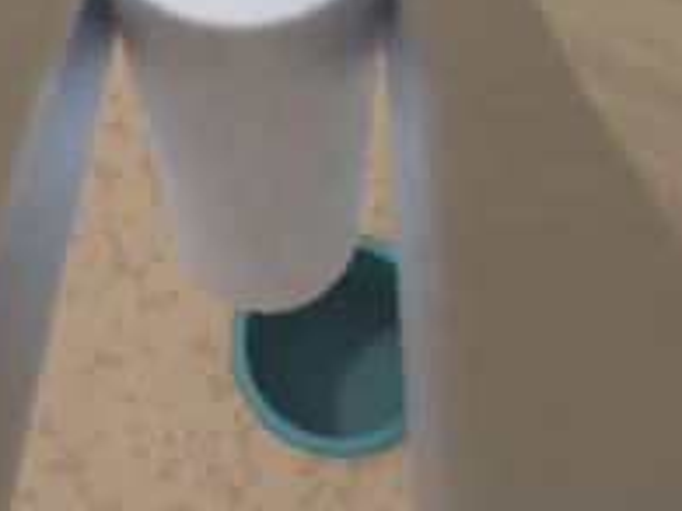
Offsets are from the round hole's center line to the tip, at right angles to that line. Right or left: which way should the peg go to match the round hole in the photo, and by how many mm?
Right, 7.2 mm
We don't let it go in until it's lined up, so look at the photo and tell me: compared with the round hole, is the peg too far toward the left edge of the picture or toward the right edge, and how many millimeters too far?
Toward the left edge, 7.2 mm
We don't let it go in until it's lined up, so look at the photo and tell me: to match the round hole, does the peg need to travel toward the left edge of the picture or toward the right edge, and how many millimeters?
Toward the right edge, 7.2 mm
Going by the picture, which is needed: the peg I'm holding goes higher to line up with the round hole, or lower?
lower
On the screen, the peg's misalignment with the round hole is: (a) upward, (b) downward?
(a) upward
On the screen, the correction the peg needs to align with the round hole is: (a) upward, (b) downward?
(b) downward
